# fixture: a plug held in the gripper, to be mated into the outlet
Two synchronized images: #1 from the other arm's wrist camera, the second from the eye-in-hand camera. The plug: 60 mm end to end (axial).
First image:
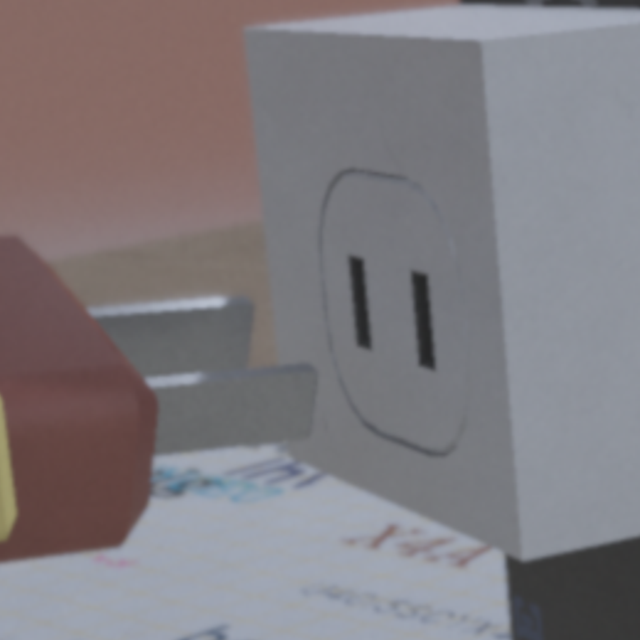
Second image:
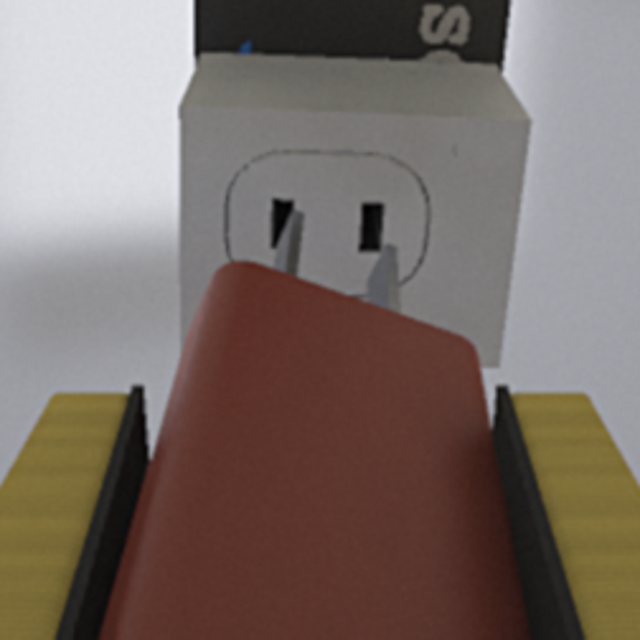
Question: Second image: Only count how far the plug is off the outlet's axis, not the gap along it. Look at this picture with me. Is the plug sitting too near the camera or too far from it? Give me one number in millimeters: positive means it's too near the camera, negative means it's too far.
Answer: +3 mm

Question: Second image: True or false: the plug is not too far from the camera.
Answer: True

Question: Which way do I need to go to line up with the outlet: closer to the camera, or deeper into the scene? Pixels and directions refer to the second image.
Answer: Deeper into the scene.

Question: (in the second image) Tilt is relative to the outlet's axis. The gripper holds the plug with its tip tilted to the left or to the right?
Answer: The tip is tilted to the right.

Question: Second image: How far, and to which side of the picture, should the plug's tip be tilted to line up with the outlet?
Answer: 3.2° to the left

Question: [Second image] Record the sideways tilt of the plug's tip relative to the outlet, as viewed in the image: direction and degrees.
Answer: Right, 3.2°

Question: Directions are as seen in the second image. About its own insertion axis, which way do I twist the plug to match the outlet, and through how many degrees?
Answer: Counterclockwise, through 19.1 degrees.

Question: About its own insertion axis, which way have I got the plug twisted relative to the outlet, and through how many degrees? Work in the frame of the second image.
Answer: Clockwise, through 19.1 degrees.

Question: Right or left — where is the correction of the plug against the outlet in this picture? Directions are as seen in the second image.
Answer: Left

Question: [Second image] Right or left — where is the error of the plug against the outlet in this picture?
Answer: Right

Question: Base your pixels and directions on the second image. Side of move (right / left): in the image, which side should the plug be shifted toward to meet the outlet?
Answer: Left

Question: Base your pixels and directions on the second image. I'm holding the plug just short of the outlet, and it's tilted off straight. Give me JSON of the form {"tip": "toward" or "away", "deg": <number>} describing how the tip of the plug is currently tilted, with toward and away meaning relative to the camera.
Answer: {"tip": "toward", "deg": 4.2}

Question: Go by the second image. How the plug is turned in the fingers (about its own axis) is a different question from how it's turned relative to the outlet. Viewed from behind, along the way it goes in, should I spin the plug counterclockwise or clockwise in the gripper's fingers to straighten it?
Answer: counterclockwise

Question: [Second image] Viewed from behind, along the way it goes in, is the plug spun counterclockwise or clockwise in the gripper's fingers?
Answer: clockwise
